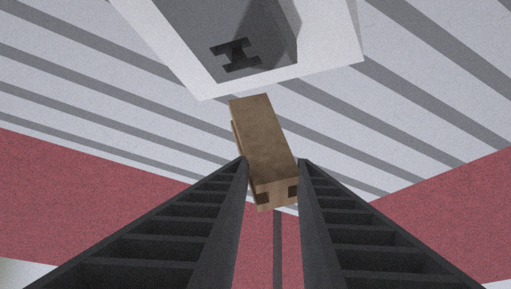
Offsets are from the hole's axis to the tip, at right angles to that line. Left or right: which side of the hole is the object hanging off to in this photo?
right
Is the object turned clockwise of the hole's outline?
Yes.
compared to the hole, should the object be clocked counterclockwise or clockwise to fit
counterclockwise
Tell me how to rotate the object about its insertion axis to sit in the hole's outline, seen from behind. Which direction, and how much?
Counterclockwise, 22 degrees
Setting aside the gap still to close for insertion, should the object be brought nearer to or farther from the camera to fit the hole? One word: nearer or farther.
nearer
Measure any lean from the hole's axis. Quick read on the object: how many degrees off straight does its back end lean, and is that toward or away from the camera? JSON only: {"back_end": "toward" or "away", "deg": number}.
{"back_end": "toward", "deg": 14}
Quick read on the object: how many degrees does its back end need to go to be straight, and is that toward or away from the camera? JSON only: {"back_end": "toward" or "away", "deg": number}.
{"back_end": "away", "deg": 14}
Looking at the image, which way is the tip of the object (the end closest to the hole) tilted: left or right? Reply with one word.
left
